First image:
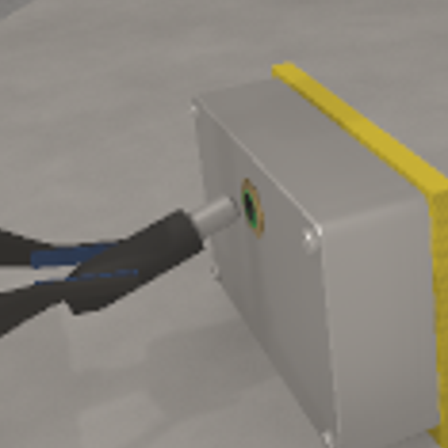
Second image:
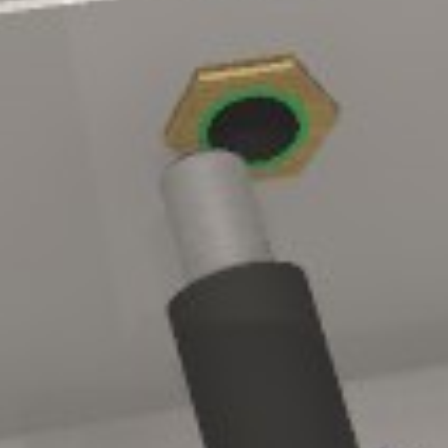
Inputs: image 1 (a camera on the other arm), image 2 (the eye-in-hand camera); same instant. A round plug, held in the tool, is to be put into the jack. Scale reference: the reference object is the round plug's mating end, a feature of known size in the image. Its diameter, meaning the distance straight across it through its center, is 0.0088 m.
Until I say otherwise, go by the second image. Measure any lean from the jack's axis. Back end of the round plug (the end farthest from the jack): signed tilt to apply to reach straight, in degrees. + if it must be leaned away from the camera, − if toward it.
-14°
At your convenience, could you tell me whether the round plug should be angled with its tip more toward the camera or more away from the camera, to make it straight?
Away
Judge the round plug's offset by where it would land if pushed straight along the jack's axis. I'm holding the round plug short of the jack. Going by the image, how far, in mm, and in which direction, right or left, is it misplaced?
5.8 mm, left
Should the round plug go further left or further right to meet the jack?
right
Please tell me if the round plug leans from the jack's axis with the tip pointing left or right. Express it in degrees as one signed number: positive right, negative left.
-5
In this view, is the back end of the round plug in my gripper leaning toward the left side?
No
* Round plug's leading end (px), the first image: (234, 204)
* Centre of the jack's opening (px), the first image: (250, 208)
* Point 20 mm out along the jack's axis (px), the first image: (180, 227)
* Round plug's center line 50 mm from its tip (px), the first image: (72, 297)
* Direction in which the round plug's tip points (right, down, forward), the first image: [0.79, -0.44, 0.42]
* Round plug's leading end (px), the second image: (199, 164)
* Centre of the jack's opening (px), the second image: (253, 131)
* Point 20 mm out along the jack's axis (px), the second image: (287, 295)
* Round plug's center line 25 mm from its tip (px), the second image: (268, 401)
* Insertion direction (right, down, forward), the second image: [-0.19, -0.89, 0.43]
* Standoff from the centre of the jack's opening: 2.7 mm
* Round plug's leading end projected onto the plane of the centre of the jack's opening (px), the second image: (195, 143)
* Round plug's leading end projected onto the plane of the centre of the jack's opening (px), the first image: (243, 202)
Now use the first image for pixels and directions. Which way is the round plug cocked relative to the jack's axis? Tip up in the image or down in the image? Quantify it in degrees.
Up, 15 degrees
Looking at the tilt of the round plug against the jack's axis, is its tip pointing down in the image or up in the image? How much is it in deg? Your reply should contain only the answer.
Up, 15 degrees
